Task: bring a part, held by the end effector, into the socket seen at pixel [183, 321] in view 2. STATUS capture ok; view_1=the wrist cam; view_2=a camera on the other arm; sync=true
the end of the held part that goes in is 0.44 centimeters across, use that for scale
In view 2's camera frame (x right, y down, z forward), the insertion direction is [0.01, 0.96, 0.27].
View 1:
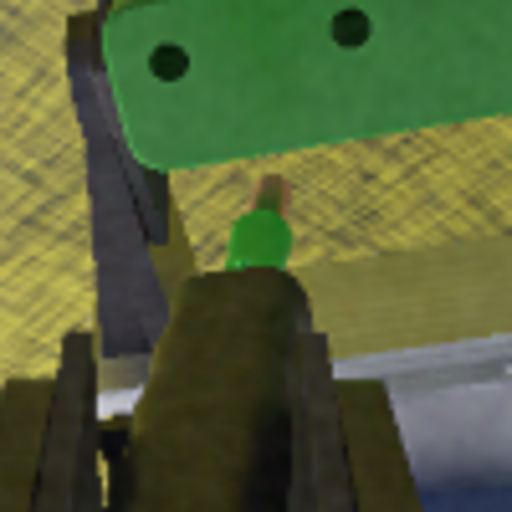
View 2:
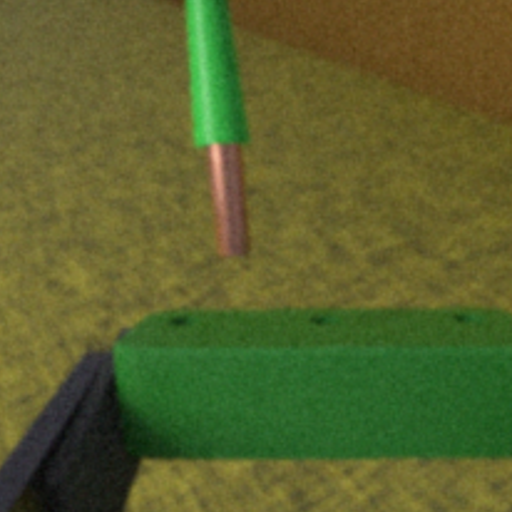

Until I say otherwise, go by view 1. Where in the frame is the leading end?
(273, 189)

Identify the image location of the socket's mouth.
(168, 62)

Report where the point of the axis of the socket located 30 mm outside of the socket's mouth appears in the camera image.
(143, 163)

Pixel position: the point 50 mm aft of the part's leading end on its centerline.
(218, 427)

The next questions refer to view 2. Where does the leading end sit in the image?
(234, 254)

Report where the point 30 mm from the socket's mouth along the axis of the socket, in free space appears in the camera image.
(168, 118)

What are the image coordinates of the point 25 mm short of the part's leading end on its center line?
(212, 46)

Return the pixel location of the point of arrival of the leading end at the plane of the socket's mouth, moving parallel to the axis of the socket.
(239, 346)

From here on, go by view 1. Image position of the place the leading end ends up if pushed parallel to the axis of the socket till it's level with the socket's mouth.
(274, 147)

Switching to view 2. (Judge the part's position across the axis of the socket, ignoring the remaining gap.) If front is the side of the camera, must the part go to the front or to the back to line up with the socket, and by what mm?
To the back, 15.1 mm.

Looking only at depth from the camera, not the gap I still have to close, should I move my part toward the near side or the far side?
Toward the far side.

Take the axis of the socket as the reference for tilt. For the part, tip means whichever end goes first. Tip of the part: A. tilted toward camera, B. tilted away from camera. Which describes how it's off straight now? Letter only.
A

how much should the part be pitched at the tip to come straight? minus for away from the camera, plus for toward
-4°

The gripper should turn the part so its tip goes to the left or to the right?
So the tip goes to the left.

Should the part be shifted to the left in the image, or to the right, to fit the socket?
It should be shifted to the left.

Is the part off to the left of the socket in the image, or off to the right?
It's off to the right.

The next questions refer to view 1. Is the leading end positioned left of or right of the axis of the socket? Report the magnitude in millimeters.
right, 14.2 mm

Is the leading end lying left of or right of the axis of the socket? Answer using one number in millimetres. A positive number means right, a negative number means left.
14.2
